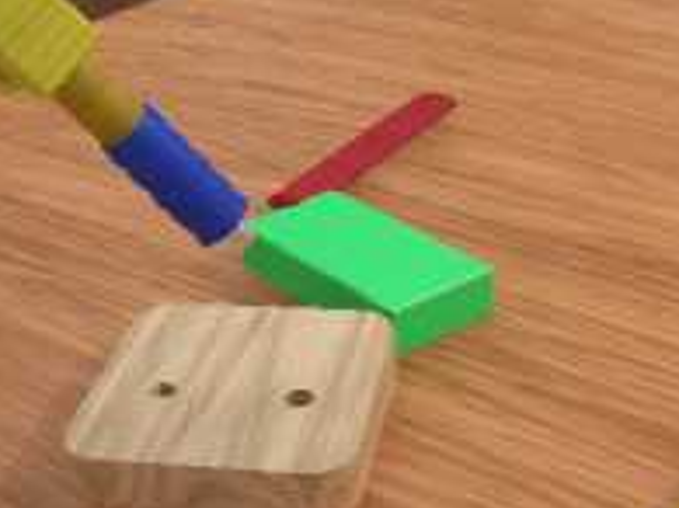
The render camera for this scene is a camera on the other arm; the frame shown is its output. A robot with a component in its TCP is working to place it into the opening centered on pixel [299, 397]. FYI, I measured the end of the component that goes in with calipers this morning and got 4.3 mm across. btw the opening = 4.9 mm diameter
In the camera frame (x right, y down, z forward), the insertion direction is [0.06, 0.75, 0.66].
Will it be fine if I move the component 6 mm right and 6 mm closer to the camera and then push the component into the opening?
No. Swing the component's top 34° right and 7° farther from the camera, pivoting on its tip. Then make that move, and slide it straight in.
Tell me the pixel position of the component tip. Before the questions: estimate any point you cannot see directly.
[245, 242]
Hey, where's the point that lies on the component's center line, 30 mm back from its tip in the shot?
[110, 113]
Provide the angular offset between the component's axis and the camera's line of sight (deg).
63°
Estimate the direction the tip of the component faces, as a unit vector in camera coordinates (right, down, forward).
[0.59, 0.49, 0.64]
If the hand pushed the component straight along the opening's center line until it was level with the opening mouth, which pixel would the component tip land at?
[261, 382]
